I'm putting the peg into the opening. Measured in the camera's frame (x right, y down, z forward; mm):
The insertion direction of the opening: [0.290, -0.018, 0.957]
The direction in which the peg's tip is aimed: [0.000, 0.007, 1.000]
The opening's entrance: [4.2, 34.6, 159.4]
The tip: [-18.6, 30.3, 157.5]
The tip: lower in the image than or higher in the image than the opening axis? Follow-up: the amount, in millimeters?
higher, 4.3 mm

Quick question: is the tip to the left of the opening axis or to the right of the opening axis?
left

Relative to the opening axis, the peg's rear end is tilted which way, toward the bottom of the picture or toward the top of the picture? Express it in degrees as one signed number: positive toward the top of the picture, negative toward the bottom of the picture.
+1

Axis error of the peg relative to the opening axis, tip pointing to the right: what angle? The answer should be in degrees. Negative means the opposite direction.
-17
